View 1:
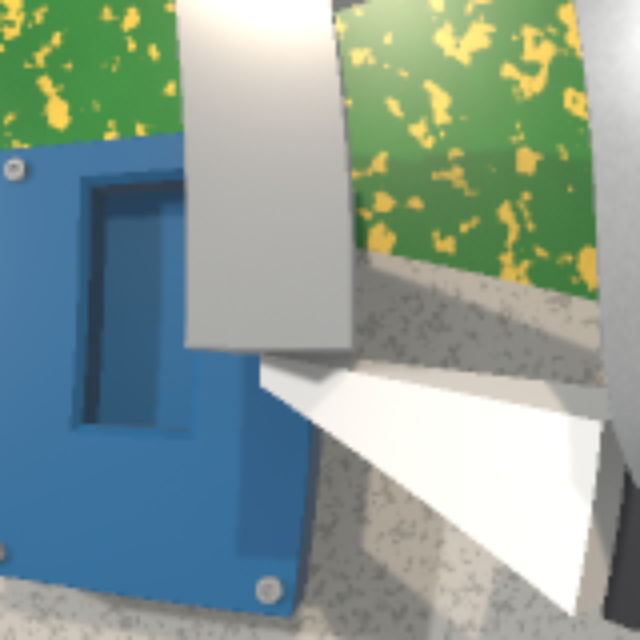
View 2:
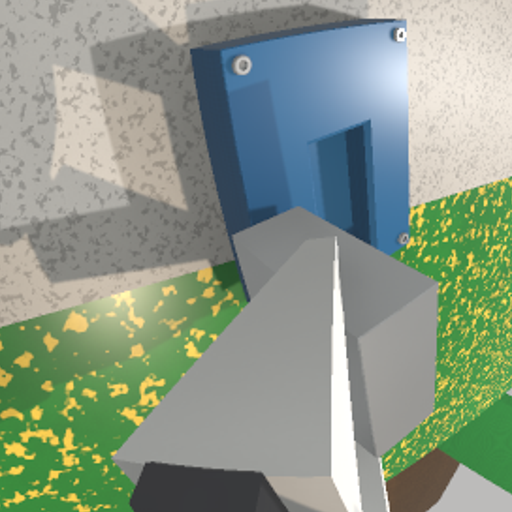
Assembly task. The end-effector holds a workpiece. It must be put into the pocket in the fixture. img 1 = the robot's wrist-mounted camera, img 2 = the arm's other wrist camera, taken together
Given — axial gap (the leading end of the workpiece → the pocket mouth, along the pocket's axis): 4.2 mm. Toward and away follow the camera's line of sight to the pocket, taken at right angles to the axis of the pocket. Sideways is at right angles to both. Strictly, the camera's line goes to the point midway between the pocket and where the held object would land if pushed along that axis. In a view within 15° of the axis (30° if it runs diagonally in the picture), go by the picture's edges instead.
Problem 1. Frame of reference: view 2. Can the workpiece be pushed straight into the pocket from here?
No. Swing the workpiece's back end 3.9° away from the camera, pivoting on its leading end. Move the workpiece 37.8 mm up in the image and 11.7 mm away from the camera. Then slide it straight in.
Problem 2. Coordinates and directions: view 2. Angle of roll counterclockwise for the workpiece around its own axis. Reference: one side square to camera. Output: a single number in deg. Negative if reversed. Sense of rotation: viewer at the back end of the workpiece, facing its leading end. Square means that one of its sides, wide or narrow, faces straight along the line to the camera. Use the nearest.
-28.0
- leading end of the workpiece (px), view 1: (296, 220)
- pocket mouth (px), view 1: (138, 302)
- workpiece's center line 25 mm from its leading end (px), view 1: (286, 199)
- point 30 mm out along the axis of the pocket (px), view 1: (90, 286)
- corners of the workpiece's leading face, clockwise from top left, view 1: (233, 96), (345, 88), (354, 355), (238, 353)
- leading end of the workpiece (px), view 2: (281, 286)
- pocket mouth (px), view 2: (346, 203)
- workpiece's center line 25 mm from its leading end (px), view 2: (325, 322)
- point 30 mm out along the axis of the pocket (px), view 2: (408, 231)
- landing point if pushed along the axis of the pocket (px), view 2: (274, 281)
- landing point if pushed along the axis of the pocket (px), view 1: (299, 224)
